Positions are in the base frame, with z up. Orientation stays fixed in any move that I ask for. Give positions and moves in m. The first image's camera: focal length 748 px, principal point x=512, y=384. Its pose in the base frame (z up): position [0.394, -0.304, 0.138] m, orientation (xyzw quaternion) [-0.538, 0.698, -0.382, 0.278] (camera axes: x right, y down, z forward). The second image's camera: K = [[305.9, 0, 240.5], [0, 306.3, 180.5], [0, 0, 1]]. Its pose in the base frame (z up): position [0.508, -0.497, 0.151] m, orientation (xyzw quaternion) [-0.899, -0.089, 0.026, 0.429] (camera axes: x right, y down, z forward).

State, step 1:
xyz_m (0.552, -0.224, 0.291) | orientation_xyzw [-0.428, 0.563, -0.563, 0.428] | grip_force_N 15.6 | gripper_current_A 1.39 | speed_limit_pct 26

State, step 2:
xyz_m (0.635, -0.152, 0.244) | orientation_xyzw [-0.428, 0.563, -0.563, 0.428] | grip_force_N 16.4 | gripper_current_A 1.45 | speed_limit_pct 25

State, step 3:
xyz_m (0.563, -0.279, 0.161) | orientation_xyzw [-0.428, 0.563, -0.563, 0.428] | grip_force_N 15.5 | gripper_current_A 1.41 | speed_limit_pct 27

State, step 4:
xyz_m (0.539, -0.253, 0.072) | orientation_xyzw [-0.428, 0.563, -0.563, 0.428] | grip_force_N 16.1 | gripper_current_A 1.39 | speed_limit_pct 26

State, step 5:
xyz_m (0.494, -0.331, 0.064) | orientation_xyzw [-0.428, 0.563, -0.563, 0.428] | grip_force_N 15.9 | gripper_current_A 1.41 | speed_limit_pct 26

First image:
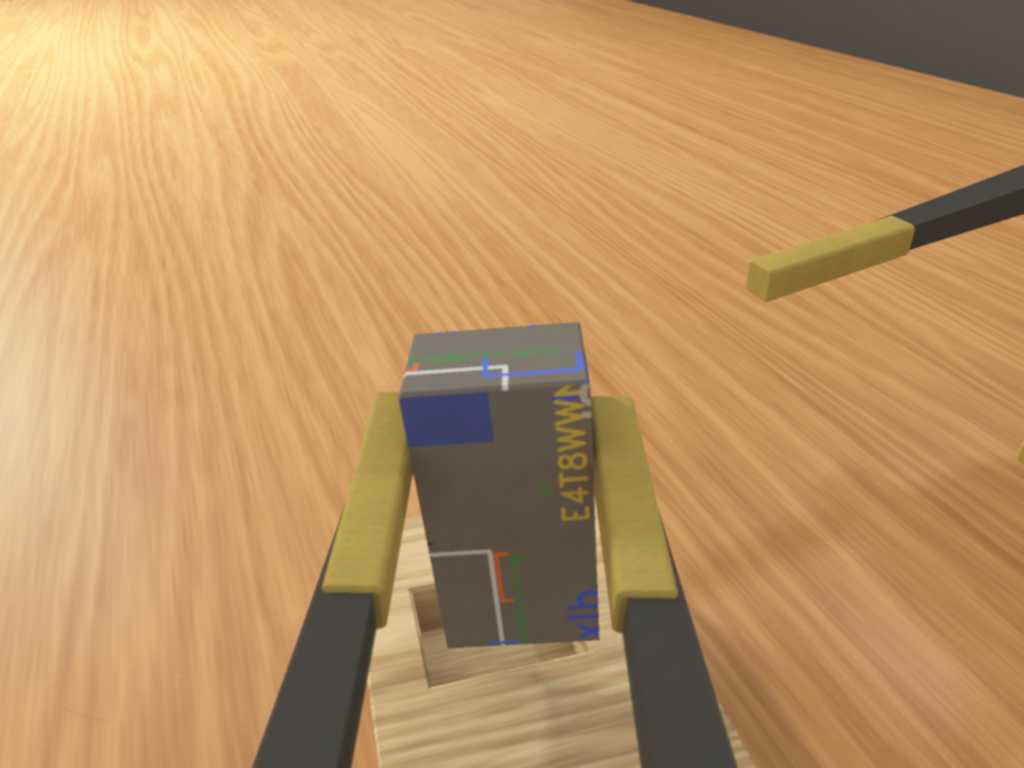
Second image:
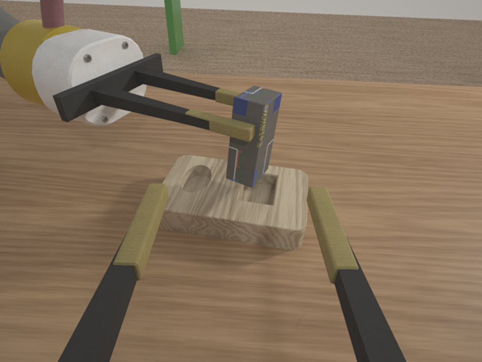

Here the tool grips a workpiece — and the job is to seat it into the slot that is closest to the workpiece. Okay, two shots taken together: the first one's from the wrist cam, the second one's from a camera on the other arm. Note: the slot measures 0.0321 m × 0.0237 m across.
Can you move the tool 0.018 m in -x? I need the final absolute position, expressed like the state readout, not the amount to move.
(0.476, -0.331, 0.064)

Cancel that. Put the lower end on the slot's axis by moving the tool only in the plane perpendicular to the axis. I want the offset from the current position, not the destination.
(0.008, 0.003, 0.000)
